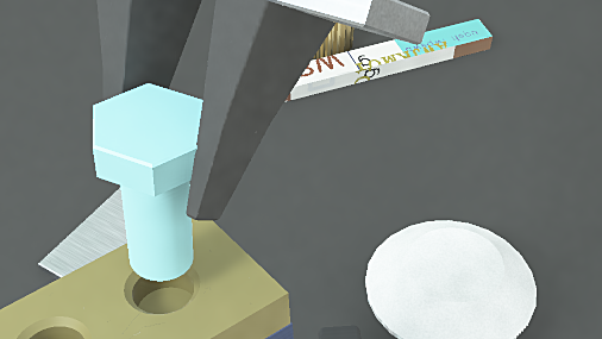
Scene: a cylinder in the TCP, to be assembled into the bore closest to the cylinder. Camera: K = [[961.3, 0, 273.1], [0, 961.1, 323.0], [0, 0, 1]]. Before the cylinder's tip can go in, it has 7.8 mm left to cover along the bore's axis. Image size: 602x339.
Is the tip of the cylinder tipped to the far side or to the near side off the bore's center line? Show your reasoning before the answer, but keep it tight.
If it were straight, the cylinder would be seen about 45° from end-on
It's seen about 43° from end-on
Its back end leans 45 - 43 = 2° to the near side, so its tip points to the far side
Answer: Far side
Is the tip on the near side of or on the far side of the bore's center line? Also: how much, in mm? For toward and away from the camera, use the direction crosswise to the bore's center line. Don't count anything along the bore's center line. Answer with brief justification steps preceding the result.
Tip at [161, 259], bore at [162, 285]
Gap along the axis ≈ 7.8 mm
Pushed straight in, it lands at [166, 282]
Its miss has a component of 2.9 px to the far side
Scale that way ≈ 3.01 px/mm
Offset = 2.9 / 3.01 = 1.0 mm
Answer: Far side, 1.0 mm
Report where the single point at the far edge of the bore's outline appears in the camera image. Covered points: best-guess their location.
[157, 264]
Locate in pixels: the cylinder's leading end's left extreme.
[133, 263]
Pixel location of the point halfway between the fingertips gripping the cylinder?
[159, 199]
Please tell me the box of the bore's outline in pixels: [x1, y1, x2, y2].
[131, 263, 193, 309]
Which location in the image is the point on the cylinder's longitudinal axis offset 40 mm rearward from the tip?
[150, 124]
